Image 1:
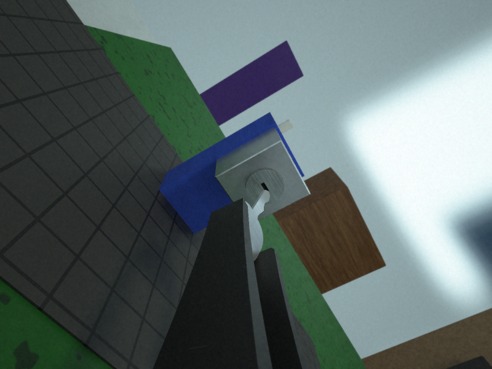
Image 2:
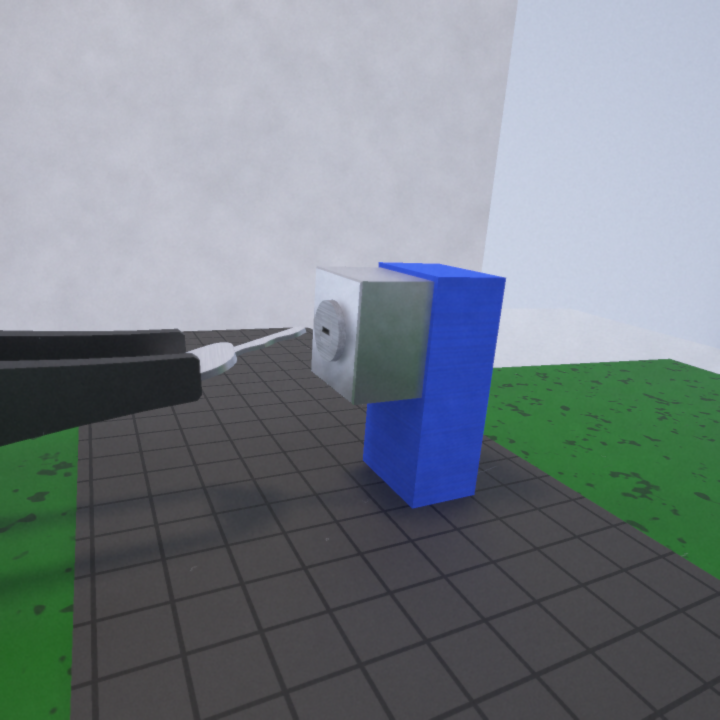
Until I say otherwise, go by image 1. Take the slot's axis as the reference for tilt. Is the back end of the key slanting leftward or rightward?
It slants leftward.
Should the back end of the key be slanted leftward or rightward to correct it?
It should be slanted rightward.
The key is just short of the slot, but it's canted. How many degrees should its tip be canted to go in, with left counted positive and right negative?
+21°
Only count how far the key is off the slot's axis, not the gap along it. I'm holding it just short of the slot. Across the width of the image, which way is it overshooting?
To the right.
